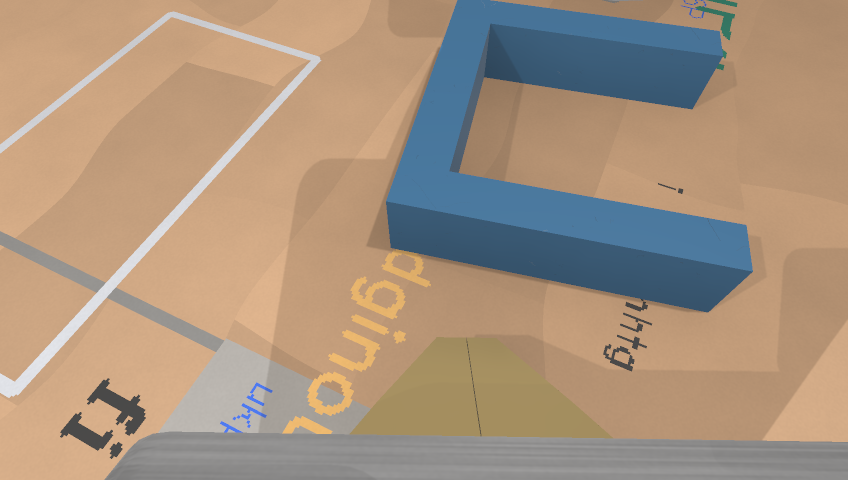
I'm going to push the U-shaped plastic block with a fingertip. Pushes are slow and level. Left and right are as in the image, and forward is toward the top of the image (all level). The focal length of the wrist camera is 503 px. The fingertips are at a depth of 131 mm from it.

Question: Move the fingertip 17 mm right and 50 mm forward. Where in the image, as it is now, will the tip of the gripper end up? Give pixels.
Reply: (512, 205)

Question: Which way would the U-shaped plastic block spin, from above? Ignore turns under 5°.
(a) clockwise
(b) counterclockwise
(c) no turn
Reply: c
